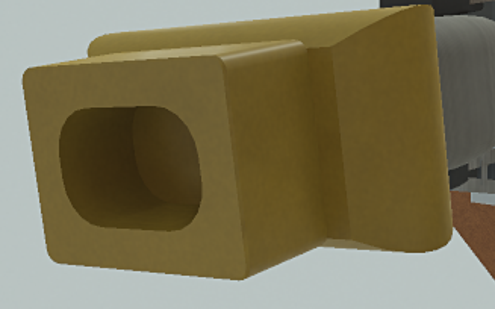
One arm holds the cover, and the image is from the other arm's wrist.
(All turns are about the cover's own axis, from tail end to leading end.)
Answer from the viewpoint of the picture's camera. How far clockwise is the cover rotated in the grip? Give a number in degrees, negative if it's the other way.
-6.0
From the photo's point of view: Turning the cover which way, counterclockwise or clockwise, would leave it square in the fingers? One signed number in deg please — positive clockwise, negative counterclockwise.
6.0
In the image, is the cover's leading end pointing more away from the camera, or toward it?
Toward
